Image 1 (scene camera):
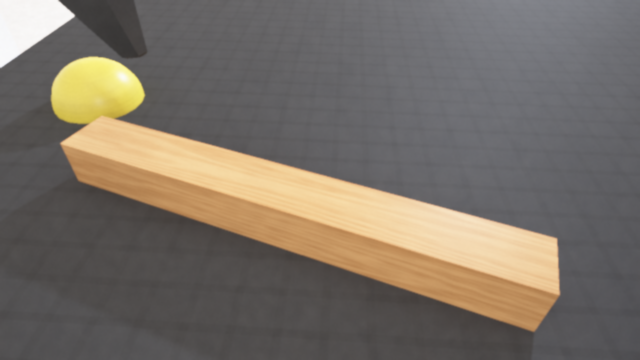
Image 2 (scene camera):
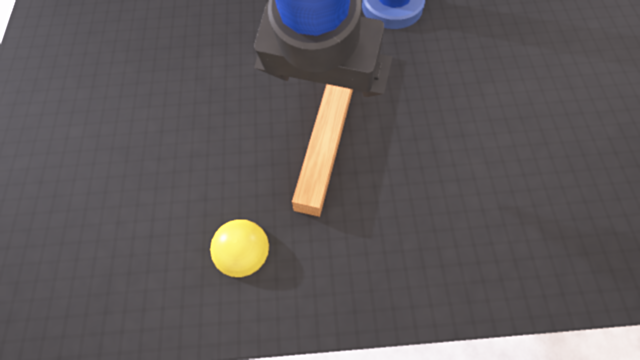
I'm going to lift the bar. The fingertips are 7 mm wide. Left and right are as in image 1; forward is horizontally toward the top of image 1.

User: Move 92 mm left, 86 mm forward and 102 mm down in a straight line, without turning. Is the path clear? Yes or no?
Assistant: No
